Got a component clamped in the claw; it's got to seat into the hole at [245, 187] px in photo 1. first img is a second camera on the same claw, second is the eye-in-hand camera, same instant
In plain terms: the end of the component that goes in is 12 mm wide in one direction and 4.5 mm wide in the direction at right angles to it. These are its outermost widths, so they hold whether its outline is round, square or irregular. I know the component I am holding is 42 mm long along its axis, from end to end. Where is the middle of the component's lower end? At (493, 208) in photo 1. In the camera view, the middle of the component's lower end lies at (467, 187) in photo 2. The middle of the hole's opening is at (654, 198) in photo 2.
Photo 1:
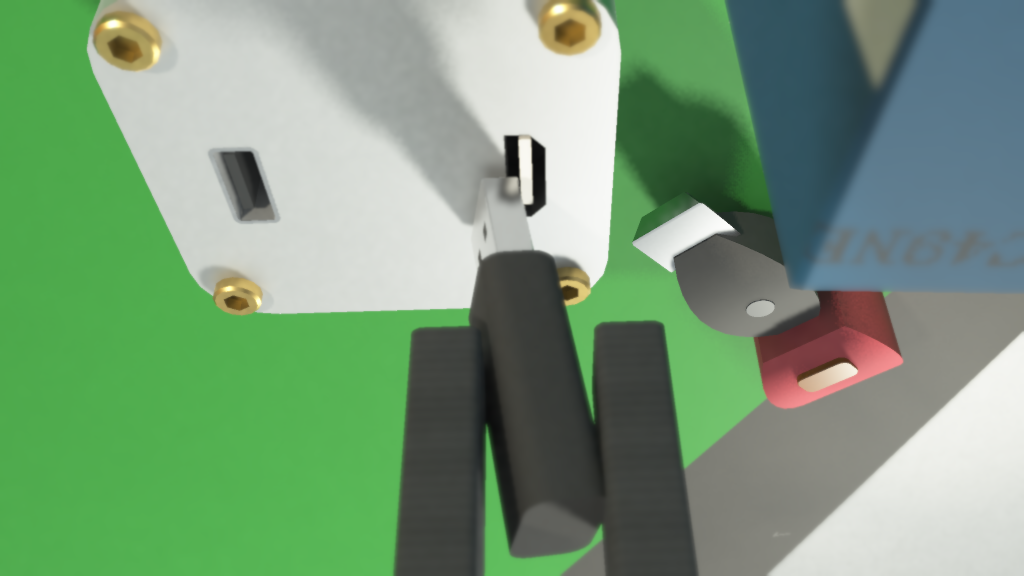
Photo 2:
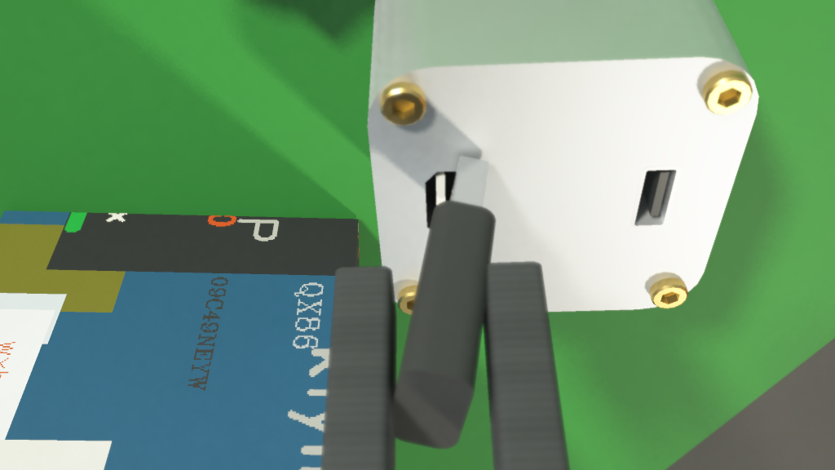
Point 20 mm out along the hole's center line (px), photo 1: (217, 320)
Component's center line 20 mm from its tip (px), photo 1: (521, 344)
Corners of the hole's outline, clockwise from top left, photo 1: (211, 151), (252, 150), (276, 219), (239, 220)
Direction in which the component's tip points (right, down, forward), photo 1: [-0.17, -0.81, 0.55]
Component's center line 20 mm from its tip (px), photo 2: (452, 278)
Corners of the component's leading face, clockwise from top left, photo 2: (460, 154), (489, 160), (474, 217), (447, 212)
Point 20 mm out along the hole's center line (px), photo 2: (684, 294)
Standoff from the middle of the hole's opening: 0.8 mm
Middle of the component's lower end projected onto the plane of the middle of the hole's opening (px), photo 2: (467, 183)
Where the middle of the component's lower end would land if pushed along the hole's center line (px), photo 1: (493, 203)

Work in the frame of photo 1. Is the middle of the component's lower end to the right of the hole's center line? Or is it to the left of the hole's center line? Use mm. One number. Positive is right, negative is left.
30.3

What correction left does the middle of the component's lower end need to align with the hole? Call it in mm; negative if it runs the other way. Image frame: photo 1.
30.3

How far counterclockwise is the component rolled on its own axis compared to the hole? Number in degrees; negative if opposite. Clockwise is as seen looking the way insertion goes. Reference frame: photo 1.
-10

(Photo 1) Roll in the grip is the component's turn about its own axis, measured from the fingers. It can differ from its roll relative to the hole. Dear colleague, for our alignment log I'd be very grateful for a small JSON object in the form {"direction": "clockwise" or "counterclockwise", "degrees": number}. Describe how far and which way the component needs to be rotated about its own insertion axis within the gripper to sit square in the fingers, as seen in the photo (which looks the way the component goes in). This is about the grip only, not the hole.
{"direction": "counterclockwise", "degrees": 10}

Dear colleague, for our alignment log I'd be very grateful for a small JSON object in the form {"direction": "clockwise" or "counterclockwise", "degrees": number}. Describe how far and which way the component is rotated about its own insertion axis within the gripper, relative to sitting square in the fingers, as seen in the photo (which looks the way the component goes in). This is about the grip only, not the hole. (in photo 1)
{"direction": "clockwise", "degrees": 10}

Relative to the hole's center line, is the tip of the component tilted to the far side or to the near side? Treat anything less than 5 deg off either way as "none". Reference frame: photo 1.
none

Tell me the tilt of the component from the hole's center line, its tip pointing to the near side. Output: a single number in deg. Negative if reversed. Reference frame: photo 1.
1

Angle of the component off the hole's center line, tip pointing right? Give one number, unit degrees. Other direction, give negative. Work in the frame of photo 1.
-10

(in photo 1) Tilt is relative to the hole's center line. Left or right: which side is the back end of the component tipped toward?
Right
